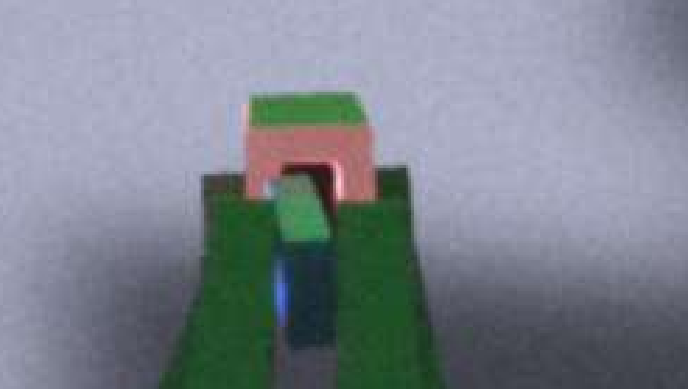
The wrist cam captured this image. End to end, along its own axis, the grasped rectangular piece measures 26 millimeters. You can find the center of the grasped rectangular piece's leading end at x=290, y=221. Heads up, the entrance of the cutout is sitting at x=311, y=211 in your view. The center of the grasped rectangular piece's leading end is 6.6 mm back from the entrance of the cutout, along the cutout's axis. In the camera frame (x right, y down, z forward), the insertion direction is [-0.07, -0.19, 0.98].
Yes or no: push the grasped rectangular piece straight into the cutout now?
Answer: No. Move the grasped rectangular piece 2 mm right. Then slide it straight in.

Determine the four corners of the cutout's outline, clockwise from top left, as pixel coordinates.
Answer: x=282, y=163, x=336, y=161, x=340, y=259, x=286, y=261

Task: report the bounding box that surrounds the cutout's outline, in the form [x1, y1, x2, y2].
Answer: [282, 161, 340, 261]

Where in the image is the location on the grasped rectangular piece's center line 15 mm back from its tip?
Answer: x=301, y=259

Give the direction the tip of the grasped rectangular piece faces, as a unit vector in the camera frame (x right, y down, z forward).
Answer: [-0.11, -0.18, 0.98]

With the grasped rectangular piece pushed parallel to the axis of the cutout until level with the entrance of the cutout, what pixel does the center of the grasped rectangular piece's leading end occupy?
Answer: x=289, y=207
